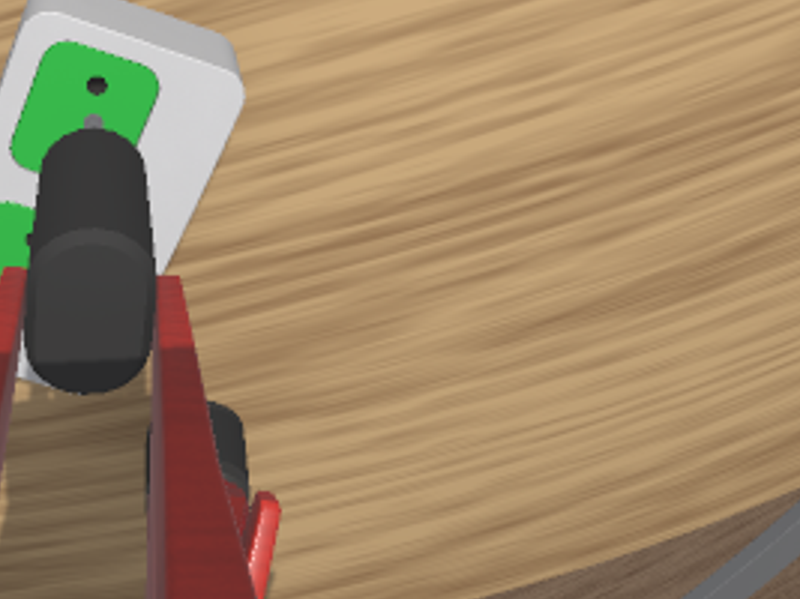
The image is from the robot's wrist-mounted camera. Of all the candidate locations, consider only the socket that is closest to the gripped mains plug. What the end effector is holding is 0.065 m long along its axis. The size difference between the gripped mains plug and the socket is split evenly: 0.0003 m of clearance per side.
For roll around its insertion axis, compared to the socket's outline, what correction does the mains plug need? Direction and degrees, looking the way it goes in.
Clockwise 17°
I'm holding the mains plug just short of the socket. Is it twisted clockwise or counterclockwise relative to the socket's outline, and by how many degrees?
Counterclockwise, 17 degrees.
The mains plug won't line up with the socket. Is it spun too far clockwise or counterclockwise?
It's spun 17° too far counterclockwise.
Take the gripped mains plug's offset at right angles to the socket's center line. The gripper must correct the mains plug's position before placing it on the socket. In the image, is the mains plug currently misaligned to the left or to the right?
To the right
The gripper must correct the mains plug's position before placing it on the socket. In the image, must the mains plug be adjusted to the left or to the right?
To the left
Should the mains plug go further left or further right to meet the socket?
left
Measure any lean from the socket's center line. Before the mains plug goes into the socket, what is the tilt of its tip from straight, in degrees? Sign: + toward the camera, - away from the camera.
-5°
